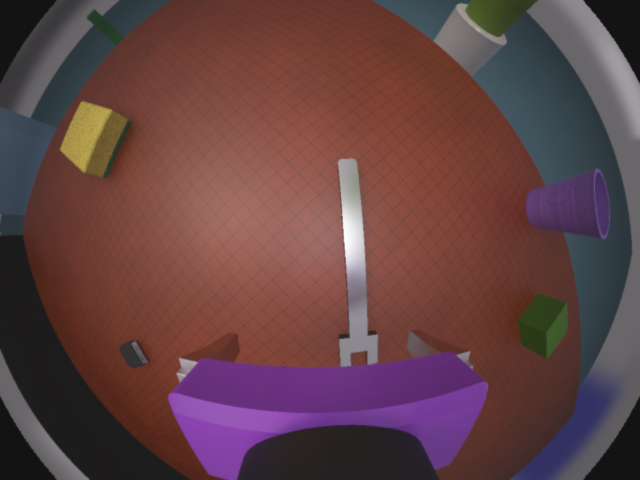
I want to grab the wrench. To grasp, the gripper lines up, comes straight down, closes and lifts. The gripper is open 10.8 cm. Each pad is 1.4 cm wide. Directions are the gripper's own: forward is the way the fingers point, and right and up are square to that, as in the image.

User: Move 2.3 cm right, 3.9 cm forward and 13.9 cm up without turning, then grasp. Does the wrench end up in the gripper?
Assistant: No.

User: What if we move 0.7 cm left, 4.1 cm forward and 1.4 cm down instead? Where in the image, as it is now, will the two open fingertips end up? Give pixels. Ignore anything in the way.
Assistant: [248, 333] and [379, 332]

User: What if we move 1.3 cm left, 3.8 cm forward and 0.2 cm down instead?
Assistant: [239, 321] and [375, 322]
